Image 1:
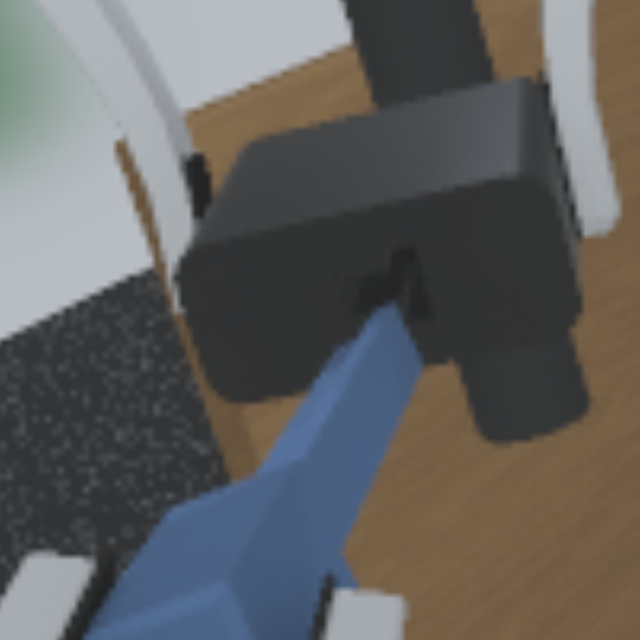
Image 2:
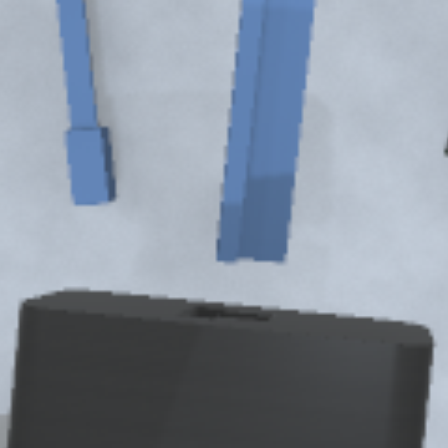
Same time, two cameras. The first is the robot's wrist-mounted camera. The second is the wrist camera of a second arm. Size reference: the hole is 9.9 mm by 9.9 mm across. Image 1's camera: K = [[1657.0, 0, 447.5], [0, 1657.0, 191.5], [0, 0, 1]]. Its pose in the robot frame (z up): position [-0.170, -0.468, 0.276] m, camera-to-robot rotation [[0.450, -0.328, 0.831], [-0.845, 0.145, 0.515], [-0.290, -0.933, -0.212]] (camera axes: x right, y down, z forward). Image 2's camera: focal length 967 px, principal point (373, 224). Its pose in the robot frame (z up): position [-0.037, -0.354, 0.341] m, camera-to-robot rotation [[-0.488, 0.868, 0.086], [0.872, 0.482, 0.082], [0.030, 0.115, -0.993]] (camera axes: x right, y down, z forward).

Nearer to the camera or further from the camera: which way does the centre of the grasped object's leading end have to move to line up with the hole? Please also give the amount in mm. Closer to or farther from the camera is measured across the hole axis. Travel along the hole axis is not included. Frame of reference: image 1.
Nearer, 4.4 mm
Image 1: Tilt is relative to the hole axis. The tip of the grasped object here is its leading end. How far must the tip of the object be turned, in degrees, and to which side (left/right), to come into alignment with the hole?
5 degrees, left
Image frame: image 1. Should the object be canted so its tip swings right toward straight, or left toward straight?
Left
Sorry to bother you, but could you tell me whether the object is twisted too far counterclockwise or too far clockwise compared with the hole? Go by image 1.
Counterclockwise
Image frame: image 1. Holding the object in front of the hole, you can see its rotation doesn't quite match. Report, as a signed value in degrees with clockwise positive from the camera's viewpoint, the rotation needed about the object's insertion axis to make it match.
+10 degrees
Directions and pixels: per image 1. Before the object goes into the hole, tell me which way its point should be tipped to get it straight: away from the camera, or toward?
Toward
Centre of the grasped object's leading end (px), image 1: (376, 348)
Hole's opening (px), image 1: (384, 291)
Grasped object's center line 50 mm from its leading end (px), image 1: (288, 504)
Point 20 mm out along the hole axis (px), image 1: (368, 360)
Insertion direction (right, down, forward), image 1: [0.05, -0.33, 0.94]
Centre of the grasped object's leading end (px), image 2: (250, 256)
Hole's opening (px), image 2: (228, 314)
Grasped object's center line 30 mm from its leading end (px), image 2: (276, 18)
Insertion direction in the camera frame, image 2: [-0.10, 0.99, 0.02]
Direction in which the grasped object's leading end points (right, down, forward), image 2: [-0.13, 0.98, 0.17]
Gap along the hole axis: 7.1 mm
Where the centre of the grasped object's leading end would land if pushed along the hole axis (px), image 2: (245, 311)
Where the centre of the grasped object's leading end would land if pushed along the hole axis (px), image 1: (381, 324)
